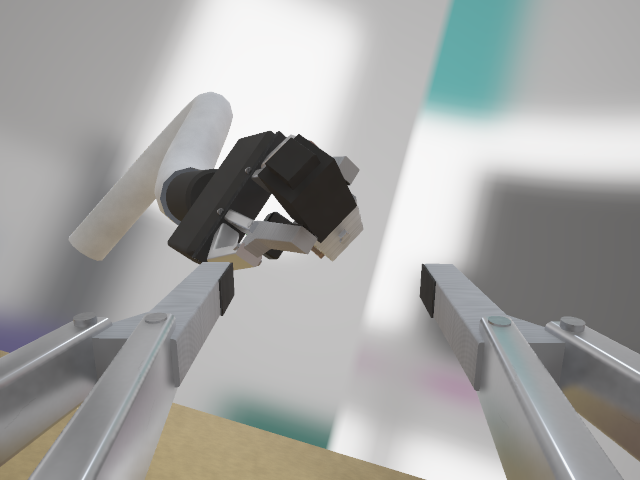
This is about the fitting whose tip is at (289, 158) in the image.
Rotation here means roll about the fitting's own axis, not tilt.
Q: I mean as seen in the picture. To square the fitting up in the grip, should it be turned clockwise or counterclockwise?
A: counterclockwise
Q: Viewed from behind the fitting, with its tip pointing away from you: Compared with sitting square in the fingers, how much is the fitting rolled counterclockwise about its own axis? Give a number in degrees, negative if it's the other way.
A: 14
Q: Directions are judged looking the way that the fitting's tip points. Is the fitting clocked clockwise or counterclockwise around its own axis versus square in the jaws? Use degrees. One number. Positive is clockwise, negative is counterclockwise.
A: -14
